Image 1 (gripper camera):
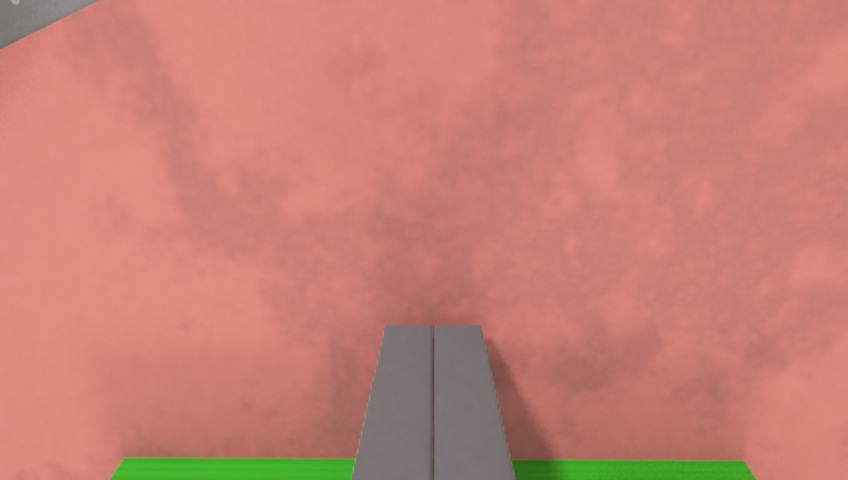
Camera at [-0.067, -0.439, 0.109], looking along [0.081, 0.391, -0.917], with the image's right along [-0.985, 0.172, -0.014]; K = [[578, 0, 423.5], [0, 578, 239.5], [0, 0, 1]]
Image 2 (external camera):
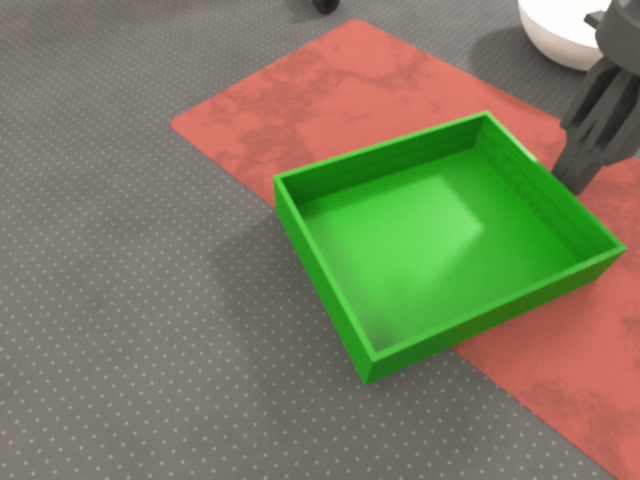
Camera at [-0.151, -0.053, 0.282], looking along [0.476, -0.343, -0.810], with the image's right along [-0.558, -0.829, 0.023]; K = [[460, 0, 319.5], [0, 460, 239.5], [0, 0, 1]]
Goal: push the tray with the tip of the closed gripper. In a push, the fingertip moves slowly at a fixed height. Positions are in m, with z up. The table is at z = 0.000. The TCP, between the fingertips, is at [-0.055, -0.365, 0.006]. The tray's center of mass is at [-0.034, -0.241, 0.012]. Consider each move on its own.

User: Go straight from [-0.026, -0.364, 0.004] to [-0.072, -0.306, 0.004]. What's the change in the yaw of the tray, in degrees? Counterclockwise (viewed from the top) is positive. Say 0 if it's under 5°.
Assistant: -15

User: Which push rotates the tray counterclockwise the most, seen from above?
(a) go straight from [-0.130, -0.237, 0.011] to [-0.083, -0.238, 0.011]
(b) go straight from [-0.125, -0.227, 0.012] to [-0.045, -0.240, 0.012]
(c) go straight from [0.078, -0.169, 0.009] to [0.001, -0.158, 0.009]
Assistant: (c)

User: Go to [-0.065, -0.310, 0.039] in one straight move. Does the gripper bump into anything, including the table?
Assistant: Yes

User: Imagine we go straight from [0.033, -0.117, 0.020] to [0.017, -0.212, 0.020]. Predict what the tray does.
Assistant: It slides, and turns clockwise by about 15° (seen from above).

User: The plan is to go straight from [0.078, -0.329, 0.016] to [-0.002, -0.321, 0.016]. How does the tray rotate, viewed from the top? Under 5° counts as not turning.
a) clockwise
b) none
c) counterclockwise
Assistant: a

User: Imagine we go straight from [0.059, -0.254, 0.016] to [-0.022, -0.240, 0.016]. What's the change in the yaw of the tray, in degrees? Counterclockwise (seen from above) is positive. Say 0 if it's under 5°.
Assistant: 0

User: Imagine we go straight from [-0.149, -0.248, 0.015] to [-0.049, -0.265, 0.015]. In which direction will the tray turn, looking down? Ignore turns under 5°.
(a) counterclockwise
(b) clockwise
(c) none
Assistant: a

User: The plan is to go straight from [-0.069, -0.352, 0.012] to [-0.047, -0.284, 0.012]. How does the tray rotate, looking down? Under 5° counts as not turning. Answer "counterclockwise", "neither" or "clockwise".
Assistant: neither

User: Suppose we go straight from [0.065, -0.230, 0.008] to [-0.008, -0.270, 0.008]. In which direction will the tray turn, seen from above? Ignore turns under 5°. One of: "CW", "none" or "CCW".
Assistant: CW

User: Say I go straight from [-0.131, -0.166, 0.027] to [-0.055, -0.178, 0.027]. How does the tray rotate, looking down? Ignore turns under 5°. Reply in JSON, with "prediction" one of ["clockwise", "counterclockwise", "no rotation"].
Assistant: {"prediction": "clockwise"}
